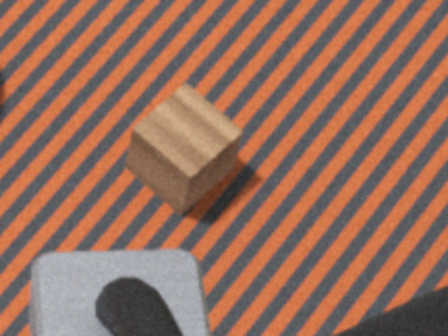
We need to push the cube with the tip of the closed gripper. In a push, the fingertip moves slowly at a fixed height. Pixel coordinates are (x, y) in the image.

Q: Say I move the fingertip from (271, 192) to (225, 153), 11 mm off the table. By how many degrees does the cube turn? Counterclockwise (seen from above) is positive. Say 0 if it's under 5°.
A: 22
